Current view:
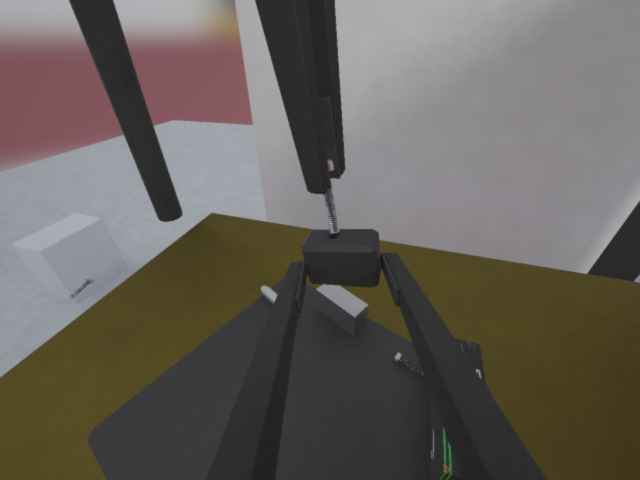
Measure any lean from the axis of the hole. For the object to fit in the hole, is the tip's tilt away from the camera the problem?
No
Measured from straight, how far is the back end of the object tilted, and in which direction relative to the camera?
10°, away from the camera
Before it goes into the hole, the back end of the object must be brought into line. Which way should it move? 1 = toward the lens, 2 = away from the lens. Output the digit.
1
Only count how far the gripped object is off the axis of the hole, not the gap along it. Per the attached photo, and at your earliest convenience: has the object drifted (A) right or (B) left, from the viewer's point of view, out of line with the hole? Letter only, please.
A
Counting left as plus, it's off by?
-1 mm
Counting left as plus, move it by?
1 mm
